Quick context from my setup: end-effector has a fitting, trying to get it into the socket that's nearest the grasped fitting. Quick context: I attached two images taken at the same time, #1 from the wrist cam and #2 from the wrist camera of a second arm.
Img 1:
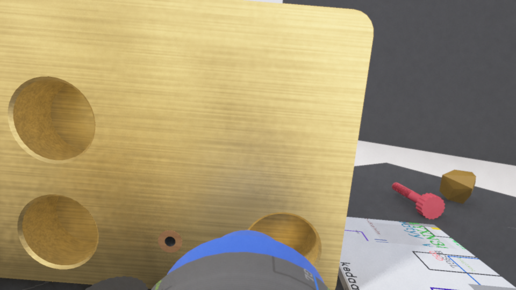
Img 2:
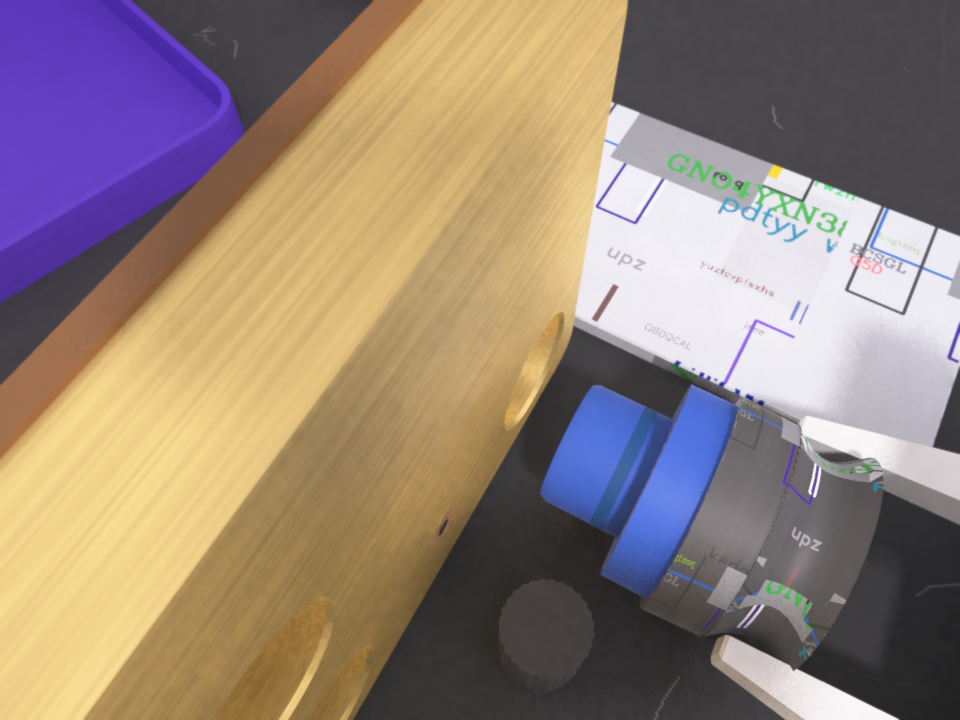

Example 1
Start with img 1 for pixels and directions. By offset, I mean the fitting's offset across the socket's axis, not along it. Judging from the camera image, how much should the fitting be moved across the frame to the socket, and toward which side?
12.4 mm toward the right
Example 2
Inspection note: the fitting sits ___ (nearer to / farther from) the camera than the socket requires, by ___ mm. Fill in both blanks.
Nearer to, 3.1 mm
